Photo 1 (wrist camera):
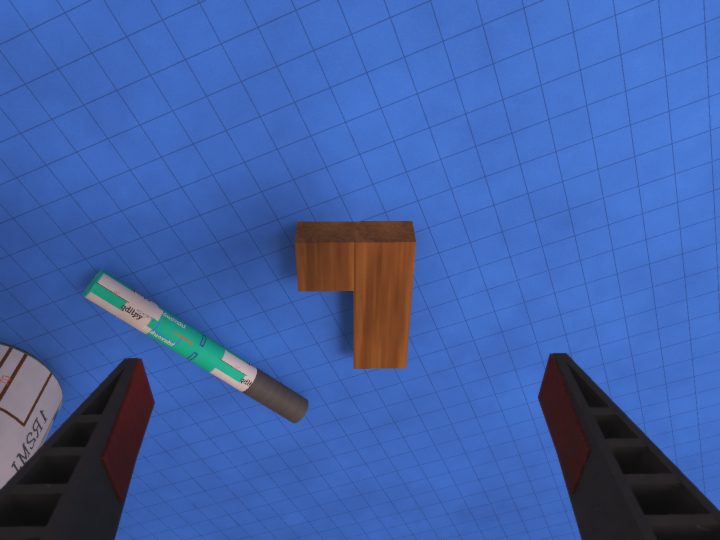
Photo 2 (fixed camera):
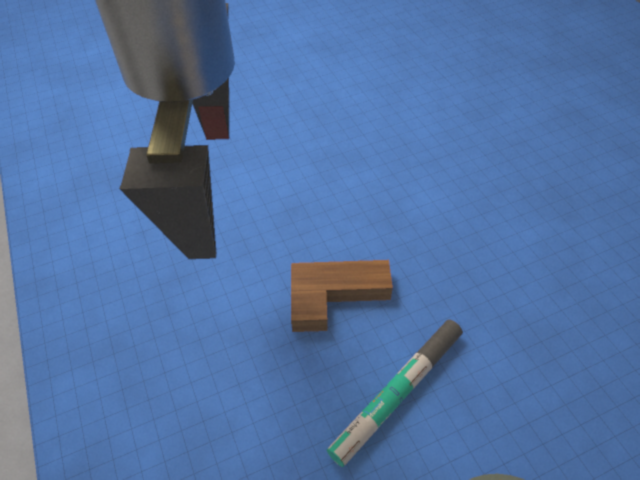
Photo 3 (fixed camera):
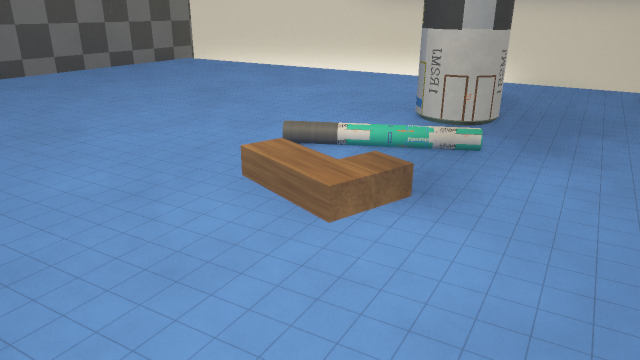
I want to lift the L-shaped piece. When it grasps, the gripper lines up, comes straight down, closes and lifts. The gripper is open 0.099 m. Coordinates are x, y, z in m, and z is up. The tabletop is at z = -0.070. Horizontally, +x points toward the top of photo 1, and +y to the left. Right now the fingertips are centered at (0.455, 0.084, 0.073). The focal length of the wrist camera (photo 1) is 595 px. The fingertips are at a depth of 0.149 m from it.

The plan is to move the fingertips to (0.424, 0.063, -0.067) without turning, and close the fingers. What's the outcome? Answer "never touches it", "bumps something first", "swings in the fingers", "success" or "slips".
never touches it
